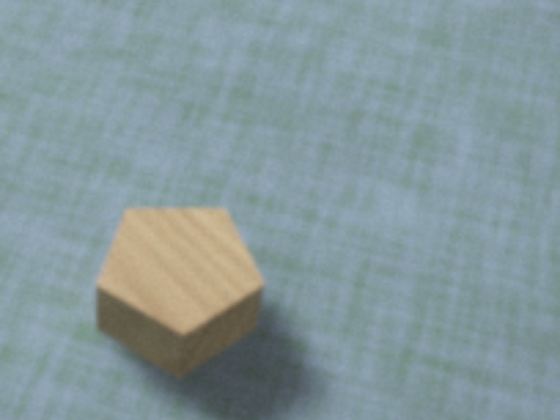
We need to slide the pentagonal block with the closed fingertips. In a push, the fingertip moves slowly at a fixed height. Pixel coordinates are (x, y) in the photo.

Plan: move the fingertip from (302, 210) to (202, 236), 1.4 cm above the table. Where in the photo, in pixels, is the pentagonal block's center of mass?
(176, 285)

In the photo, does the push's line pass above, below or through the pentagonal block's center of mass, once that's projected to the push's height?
Above it

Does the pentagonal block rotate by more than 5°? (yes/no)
yes
